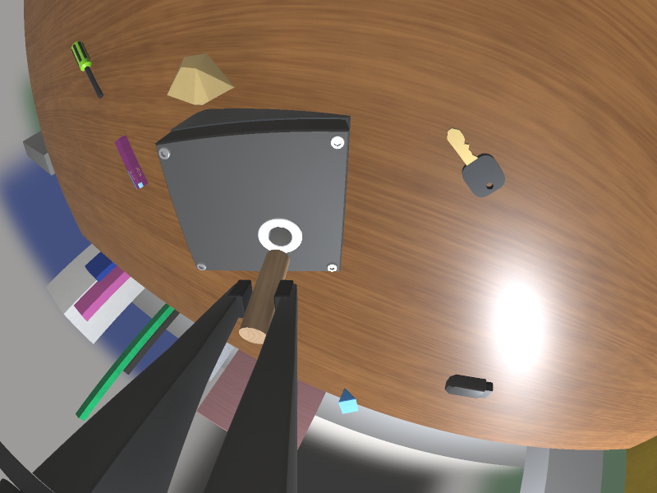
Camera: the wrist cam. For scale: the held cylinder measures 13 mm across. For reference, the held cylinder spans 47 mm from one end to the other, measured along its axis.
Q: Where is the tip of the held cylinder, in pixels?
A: (277, 258)
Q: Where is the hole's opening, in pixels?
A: (279, 236)
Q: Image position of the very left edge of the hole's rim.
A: (267, 235)
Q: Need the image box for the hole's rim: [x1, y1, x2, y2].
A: [267, 227, 291, 246]
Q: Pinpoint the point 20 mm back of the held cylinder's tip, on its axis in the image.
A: (268, 287)
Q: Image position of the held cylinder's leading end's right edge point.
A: (289, 261)
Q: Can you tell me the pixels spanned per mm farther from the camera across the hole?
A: 1.4
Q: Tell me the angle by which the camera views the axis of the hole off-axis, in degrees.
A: 40
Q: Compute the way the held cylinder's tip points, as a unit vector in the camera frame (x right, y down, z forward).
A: [0.10, -0.64, 0.77]
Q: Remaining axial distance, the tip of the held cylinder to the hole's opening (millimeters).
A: 14.2 mm
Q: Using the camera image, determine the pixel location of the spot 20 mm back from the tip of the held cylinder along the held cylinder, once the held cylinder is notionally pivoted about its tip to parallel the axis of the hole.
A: (273, 287)
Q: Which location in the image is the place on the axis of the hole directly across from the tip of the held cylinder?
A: (277, 254)
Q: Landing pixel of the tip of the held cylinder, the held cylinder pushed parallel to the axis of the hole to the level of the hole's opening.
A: (280, 241)
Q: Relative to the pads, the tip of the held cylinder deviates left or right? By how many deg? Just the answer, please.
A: 6° right
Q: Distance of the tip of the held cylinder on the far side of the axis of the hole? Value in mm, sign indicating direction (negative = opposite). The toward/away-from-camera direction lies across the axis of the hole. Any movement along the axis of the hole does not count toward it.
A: +3.1
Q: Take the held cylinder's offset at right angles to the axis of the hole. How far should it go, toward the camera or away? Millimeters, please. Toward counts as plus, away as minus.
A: +3.1 mm
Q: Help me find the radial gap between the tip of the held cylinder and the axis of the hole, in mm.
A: 3.2
